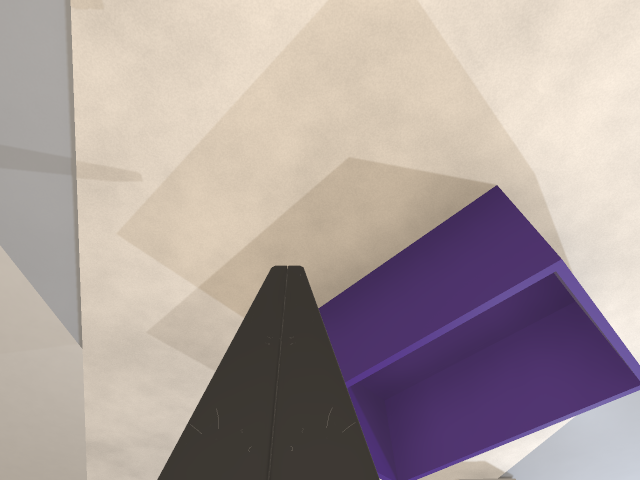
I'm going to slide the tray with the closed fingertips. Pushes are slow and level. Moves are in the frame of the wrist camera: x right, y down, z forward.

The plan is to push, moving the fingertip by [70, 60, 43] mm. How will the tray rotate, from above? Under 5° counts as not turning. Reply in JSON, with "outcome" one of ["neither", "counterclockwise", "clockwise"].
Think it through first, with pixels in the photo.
The push goes from [287, 269] to [437, 383].
In the photo, it goes mostly right.
The center of mass is at [437, 344]. Projected to the push's height, it's at [454, 395].
The push's line passes through the center of mass.
Pushing right, through the center of mass, slides it with almost no turn.
Answer: {"outcome": "neither"}

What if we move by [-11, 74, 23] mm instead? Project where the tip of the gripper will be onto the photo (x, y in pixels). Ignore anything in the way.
[266, 433]

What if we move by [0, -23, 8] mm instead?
[289, 210]

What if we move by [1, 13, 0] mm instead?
[291, 304]

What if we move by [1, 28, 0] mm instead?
[290, 342]

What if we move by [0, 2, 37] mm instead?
[294, 268]

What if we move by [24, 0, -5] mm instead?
[351, 270]

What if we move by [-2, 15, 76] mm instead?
[295, 284]

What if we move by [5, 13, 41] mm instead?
[305, 289]
